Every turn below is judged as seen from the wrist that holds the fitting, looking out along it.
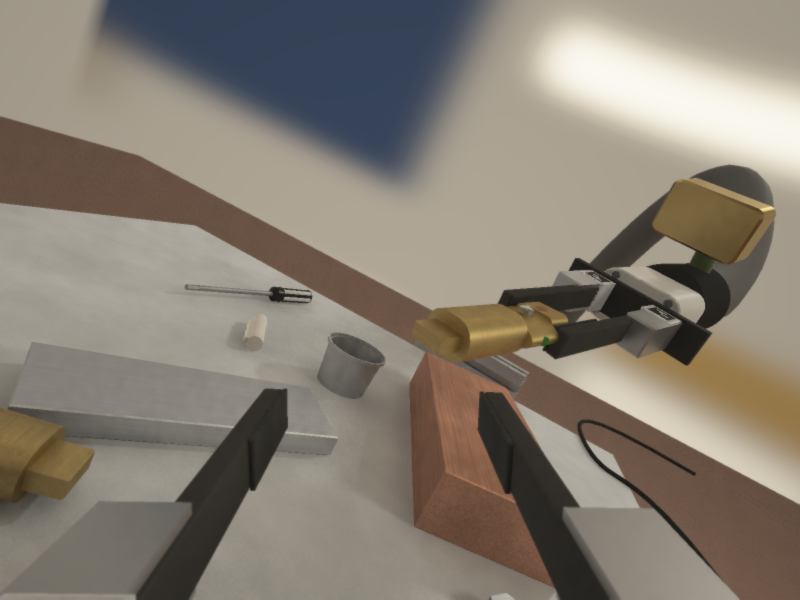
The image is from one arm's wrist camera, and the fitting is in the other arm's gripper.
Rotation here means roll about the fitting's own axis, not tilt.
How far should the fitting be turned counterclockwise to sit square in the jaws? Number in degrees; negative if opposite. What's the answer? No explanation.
8.2

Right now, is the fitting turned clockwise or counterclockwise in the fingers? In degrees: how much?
Clockwise, 8.2°
